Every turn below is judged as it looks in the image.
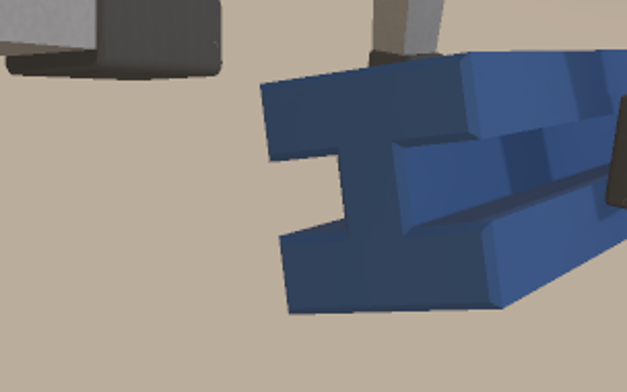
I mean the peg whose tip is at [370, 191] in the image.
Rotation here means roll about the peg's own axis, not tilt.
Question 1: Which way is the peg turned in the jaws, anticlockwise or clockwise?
Anticlockwise
